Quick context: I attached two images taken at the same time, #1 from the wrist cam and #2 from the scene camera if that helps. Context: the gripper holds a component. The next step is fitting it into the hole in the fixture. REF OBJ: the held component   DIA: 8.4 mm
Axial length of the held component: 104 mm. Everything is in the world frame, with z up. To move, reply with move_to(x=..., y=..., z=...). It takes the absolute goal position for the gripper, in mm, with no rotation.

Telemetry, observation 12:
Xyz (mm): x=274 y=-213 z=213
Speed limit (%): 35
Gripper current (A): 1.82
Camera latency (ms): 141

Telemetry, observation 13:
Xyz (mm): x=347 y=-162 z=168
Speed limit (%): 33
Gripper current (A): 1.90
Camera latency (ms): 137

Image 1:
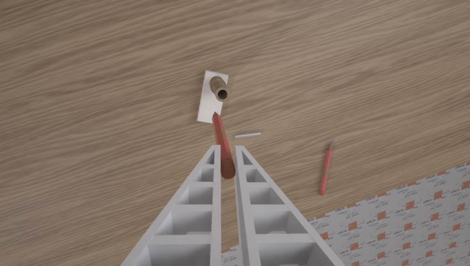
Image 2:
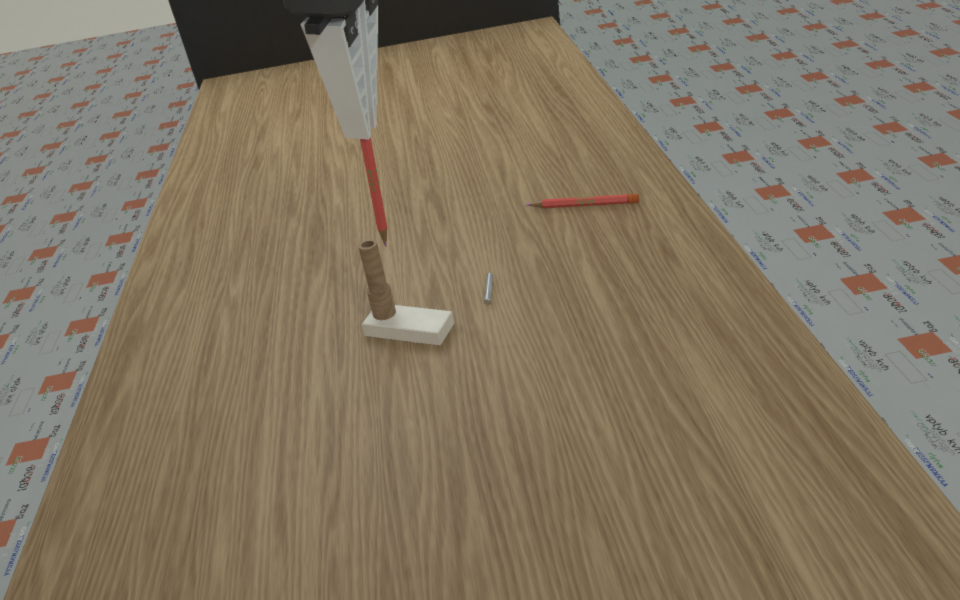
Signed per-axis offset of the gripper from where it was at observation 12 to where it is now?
x=73 y=51 z=-45
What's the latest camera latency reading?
137 ms
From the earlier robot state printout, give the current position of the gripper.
x=347 y=-162 z=168
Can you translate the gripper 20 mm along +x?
move_to(x=367, y=-162, z=168)
